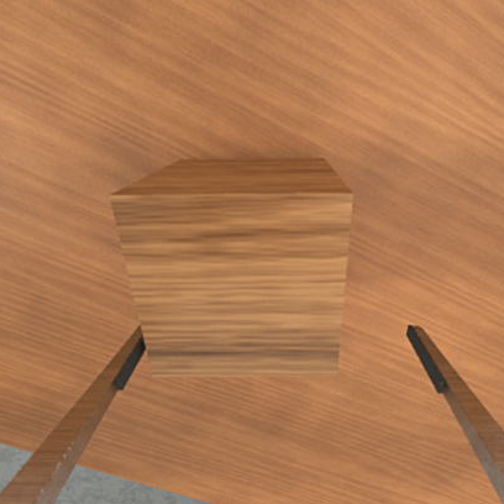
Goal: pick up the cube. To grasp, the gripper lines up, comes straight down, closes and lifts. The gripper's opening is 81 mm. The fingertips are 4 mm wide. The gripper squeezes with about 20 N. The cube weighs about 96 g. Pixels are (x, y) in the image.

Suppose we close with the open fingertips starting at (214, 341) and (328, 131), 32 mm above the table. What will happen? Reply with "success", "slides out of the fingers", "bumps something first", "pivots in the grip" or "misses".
success
